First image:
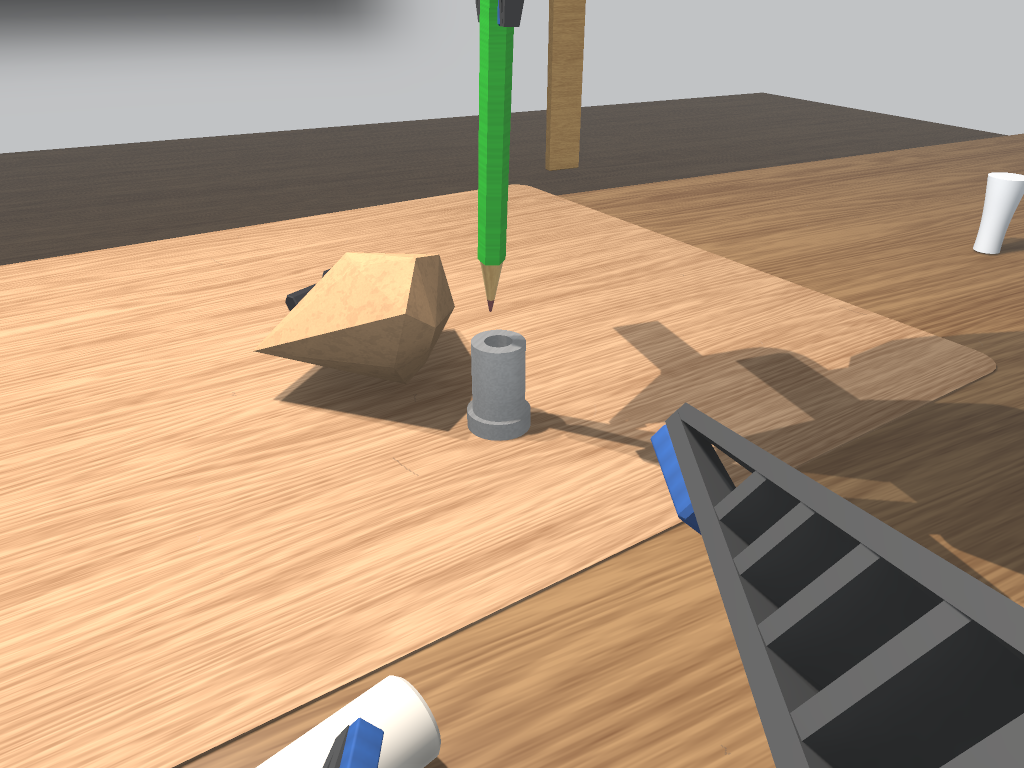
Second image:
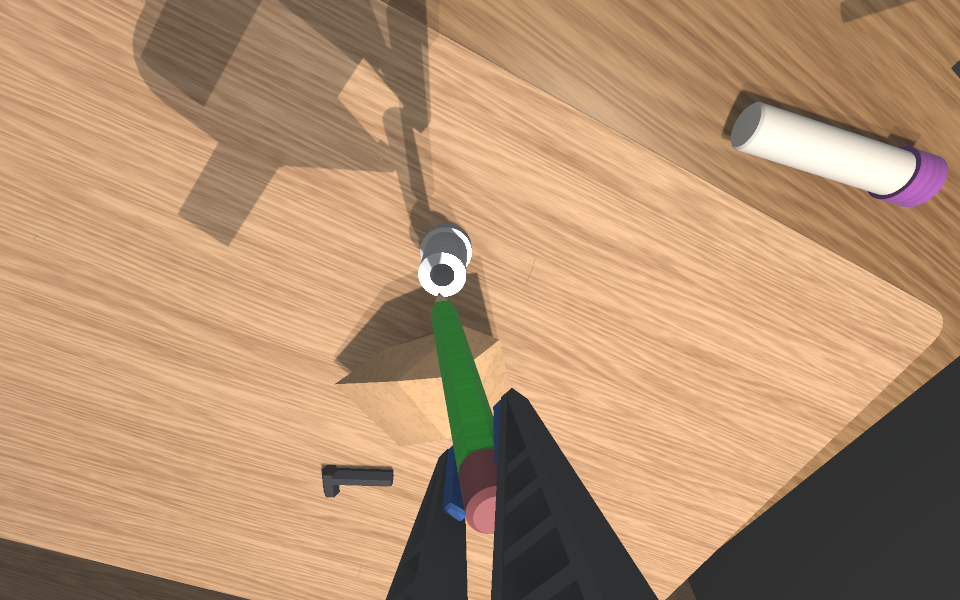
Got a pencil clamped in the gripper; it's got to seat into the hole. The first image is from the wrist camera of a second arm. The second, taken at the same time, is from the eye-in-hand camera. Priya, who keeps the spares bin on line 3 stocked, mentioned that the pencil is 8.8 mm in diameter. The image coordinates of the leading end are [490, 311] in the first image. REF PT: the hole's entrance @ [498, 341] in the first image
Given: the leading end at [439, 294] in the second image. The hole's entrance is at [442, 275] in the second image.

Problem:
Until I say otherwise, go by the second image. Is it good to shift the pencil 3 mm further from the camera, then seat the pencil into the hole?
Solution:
Not yet. That move goes the wrong way. Tilt the pencil's back end 7.0° to the left and 8.9° further from the camera, pivoting on its leading end. Shift the pencil 3 mm nearer to the camera. Then slide it straight in.
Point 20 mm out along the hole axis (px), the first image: [498, 284]
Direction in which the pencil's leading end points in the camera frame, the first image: [-0.04, 0.77, 0.64]
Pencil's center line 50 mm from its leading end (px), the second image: [453, 349]
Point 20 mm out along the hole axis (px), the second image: [438, 297]
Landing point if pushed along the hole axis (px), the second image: [440, 283]
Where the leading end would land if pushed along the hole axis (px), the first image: [490, 338]
